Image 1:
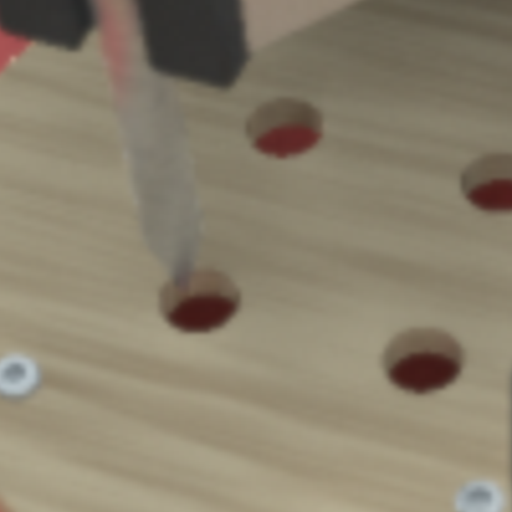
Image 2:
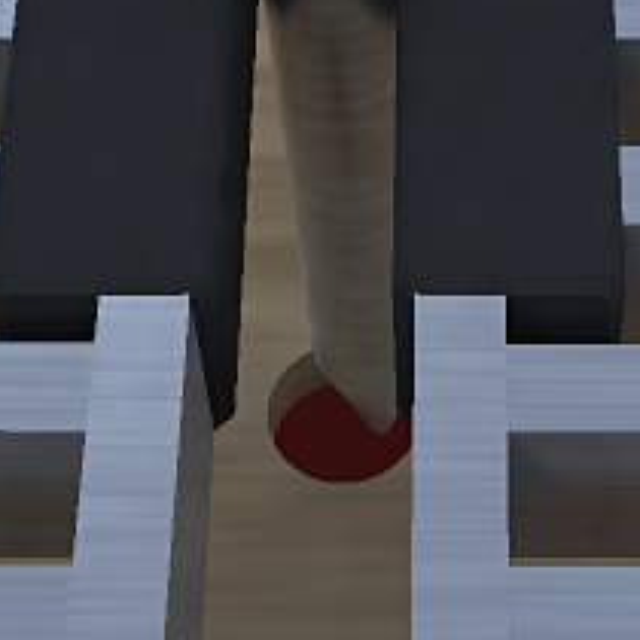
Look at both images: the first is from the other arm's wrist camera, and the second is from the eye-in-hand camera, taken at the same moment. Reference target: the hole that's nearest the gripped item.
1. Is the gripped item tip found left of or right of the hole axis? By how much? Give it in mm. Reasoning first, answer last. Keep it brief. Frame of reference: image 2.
Bottom at (381, 427), hole at (344, 411)
Gap along the axis ≈ 0.2 mm
Pushed straight in, it lands at (381, 428)
Its miss has a component of 35.9 px right
Scale that way ≈ 20.57 px/mm
Offset = 35.9 / 20.57 = 1.7 mm
Final answer: 1.7 mm right

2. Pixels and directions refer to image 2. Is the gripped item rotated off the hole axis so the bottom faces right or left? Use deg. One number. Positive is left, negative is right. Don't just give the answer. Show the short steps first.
Bottom at (381, 427)
30 mm back along its center line: (343, 67)
If it were straight, that would be at (364, 65)
The difference has a component of 20.4 px left
At about 24.96 px/mm, that's 20.4 / 24.96 = 0.8 mm
Its tail end leans asin(0.8 / 30) = 2° that way, so its bottom points right
Final answer: -2

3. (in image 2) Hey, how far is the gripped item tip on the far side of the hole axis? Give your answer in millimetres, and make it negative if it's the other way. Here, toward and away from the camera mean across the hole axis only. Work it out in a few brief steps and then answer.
Image 2: bottom at (381, 427), hole at (344, 411)
Image 1: bottom at (184, 287), hole at (199, 300)
Let g be the gap along the axis, d the offset away from image 2's camera, and s the offset to the right in image 2
s ≈ 1.7 mm
In image 2 it looks -0.9 mm out along the axis: 0.47 g + 0.88 d - 0.01 s = -0.9
In image 1 it looks 1.5 mm out along the axis: 0.62 g - 0.69 d + 0.37 s = 1.5
Solving: g = 0.2 mm, d = -1.1 mm
Final answer: -1.1

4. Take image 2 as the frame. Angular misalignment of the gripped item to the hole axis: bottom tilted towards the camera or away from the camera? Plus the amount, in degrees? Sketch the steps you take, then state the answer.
Bottom at (381, 427)
30 mm back along its center line: (343, 67)
If it were straight, that would be at (364, 65)
The difference has a component of 0.2 px towards the camera
At about 20.48 px/mm, that's 0.2 / 20.48 = 0.0 mm
Its tail end leans asin(0.0 / 30) = 0° that way
Final answer: 0°
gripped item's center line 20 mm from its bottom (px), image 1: (155, 145)
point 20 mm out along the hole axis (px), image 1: (165, 158)
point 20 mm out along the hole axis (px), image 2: (329, 186)
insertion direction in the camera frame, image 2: [0.00, 0.68, 0.73]
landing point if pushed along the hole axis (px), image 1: (184, 288)

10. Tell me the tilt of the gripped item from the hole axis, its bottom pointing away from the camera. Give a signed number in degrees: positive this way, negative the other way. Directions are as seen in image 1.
1
